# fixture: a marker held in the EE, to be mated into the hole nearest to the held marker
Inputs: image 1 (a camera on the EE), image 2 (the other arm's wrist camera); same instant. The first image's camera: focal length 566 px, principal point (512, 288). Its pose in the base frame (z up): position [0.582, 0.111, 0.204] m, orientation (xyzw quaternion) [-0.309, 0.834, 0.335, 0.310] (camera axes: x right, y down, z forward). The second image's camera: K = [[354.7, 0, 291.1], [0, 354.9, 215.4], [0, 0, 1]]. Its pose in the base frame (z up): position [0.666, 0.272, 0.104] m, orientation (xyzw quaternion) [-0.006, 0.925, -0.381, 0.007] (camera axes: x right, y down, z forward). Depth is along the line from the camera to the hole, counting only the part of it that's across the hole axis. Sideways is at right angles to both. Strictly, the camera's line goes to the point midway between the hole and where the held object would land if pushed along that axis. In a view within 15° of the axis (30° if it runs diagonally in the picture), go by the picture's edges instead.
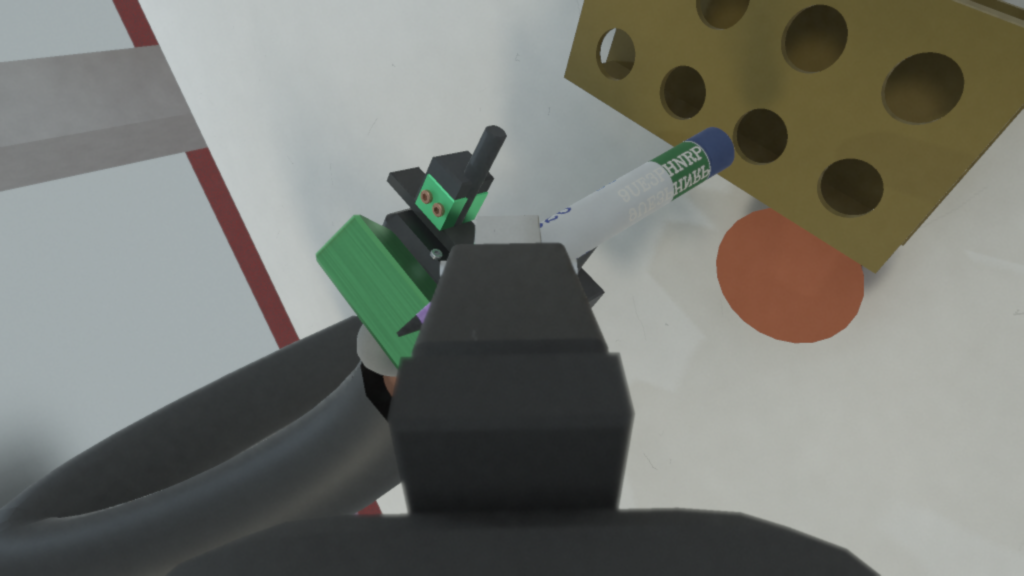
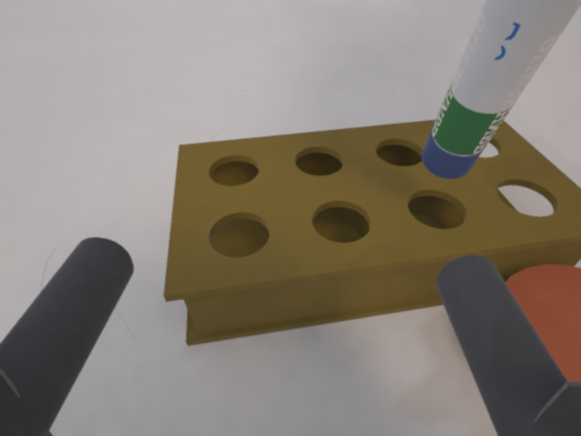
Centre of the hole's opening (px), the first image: (759, 137)
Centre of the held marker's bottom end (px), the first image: (719, 146)
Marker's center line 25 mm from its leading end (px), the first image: (656, 183)
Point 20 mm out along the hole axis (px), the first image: (726, 152)
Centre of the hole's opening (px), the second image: (436, 208)
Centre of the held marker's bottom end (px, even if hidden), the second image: (445, 160)
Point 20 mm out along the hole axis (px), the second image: (457, 154)
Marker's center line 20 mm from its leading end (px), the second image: (474, 106)
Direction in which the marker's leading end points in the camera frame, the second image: [0.07, 0.45, 0.89]
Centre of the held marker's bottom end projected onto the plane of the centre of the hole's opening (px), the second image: (427, 210)
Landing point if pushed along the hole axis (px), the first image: (749, 133)
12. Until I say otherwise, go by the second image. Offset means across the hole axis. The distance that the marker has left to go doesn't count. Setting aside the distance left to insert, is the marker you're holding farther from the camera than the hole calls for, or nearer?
Nearer
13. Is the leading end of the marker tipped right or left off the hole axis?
Left
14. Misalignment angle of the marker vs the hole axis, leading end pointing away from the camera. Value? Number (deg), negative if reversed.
17
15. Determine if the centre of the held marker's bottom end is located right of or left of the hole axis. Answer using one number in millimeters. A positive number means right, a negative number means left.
-2.3
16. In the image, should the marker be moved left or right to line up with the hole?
Right
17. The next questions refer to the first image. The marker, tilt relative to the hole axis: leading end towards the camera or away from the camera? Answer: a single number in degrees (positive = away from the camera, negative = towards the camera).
-17
